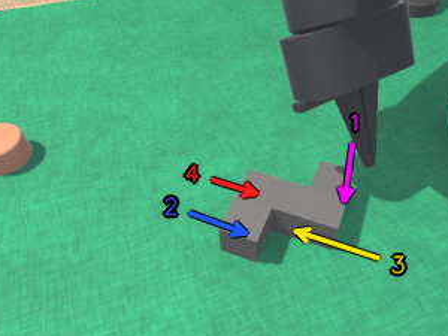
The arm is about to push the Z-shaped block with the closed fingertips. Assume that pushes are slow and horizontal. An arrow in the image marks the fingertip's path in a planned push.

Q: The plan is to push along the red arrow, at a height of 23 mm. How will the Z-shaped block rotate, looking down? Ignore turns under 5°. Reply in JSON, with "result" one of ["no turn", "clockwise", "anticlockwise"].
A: {"result": "no turn"}
